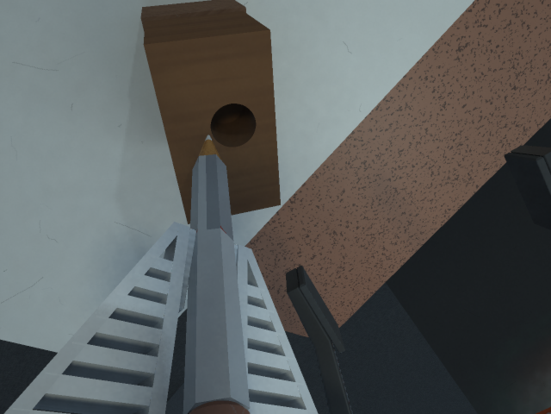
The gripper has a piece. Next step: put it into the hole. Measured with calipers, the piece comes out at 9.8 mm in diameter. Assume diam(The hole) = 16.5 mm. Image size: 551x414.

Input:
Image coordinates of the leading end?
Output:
x=208, y=136
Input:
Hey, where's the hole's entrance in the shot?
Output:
x=233, y=126
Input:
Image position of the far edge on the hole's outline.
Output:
x=240, y=145
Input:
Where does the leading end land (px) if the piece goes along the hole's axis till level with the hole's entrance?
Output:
x=205, y=126
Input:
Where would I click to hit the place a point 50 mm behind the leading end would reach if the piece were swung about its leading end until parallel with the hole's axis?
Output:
x=235, y=224
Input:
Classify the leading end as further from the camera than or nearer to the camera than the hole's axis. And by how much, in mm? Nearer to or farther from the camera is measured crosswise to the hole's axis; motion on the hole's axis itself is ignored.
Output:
nearer, 3.6 mm
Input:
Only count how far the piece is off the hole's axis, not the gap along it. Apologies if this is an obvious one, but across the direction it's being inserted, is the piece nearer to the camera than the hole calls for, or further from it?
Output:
nearer
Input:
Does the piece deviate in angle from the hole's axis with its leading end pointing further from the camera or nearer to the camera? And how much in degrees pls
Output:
nearer, 1°
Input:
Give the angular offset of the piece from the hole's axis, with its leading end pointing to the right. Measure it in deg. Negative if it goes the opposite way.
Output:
7
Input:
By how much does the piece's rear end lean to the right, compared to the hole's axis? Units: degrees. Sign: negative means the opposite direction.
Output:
-7
